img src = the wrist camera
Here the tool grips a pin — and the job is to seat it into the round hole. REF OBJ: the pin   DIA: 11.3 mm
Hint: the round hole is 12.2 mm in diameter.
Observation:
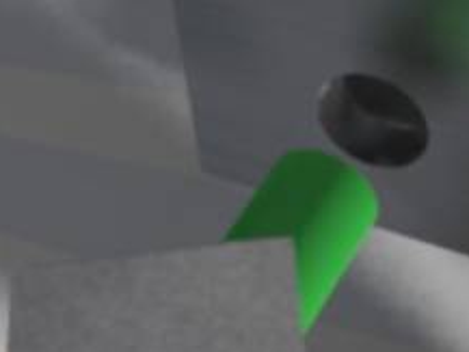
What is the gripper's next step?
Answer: It's lined up and straight, so push it straight in.
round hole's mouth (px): x=371, y=122
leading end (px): x=324, y=192
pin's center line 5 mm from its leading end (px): x=300, y=229
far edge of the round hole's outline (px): x=349, y=155
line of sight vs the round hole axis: 49.4°
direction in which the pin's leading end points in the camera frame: [0.53, -0.78, 0.35]
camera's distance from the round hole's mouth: 11.9 cm
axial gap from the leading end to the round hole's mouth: 10.2 mm
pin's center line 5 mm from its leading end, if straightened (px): x=300, y=229
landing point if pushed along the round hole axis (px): x=370, y=122
